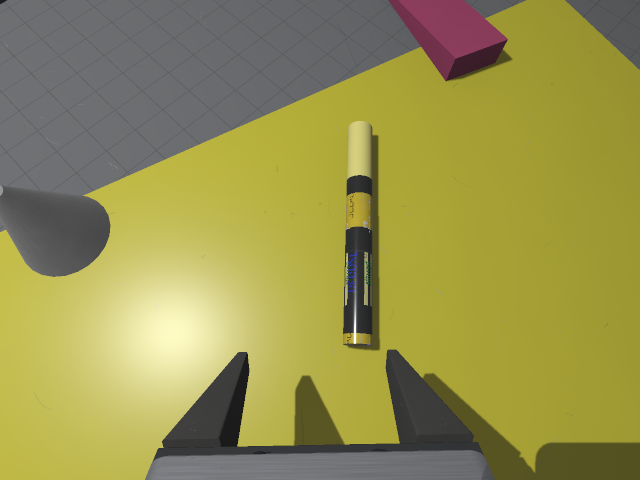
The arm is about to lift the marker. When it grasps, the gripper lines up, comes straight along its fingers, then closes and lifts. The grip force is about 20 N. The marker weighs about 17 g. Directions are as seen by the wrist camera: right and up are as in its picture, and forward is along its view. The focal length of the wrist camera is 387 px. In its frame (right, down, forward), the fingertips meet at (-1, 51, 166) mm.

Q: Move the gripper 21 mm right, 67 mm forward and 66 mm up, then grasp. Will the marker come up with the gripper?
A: Yes

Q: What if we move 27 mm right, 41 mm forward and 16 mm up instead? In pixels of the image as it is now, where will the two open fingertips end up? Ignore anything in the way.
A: (312, 307) and (422, 305)
